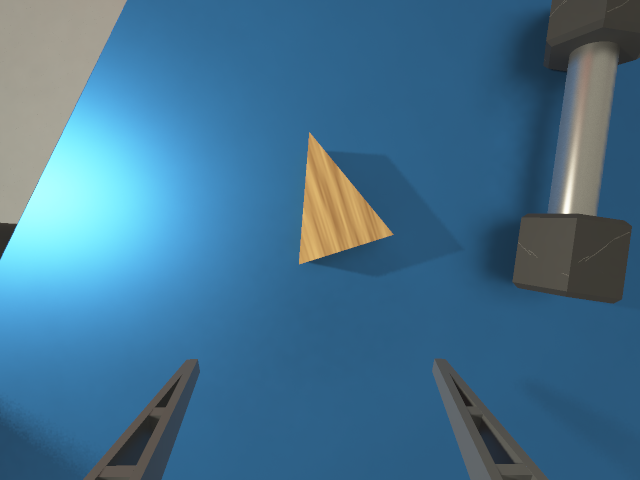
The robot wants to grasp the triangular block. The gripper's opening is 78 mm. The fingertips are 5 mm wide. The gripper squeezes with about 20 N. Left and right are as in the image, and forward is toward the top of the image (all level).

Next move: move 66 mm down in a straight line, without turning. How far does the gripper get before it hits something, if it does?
All the way
